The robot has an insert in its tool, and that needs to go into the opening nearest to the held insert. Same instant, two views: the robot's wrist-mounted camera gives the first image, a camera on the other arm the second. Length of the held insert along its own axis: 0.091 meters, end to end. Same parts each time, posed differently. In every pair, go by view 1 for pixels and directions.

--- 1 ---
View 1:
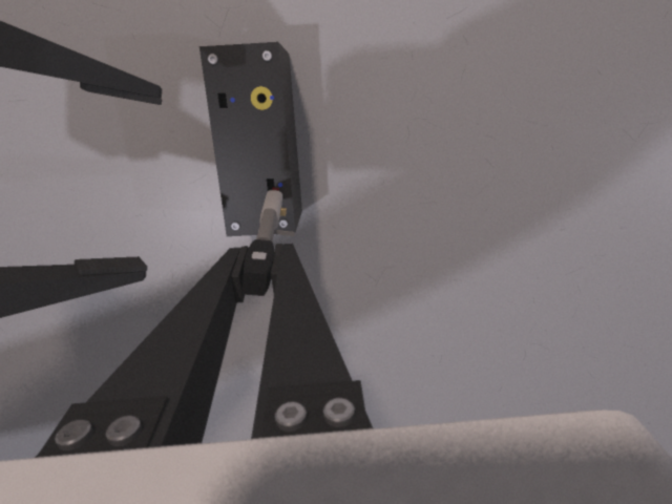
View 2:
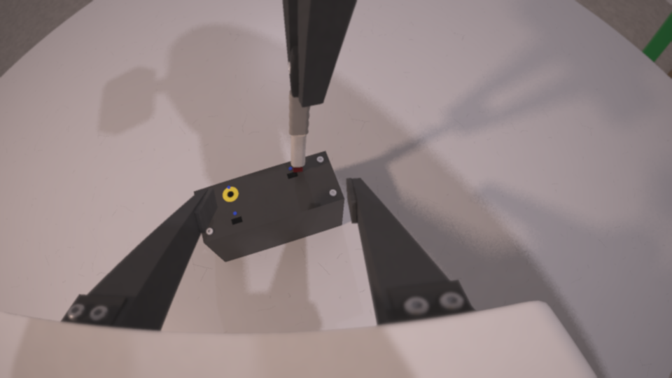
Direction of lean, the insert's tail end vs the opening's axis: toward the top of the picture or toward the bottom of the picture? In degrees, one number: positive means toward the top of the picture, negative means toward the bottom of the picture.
-6
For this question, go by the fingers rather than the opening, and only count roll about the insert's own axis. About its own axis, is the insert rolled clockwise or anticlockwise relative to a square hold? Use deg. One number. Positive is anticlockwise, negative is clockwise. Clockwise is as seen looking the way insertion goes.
-11

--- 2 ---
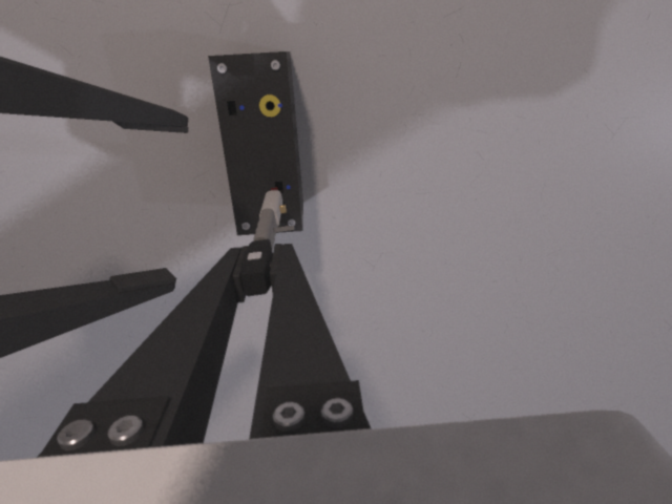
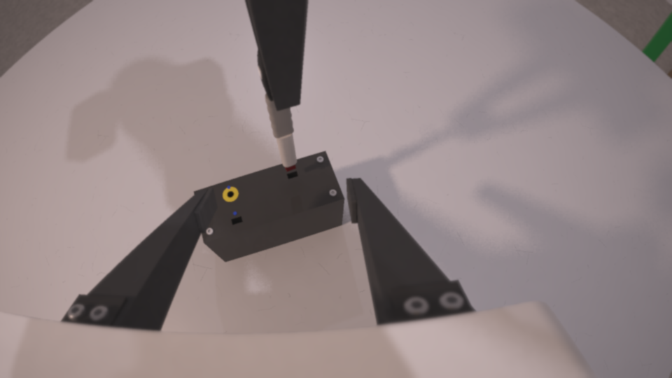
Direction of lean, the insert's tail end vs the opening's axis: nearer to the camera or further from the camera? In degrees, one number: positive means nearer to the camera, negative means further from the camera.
0
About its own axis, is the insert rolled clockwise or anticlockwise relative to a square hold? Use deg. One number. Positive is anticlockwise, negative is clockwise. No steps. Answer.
+4
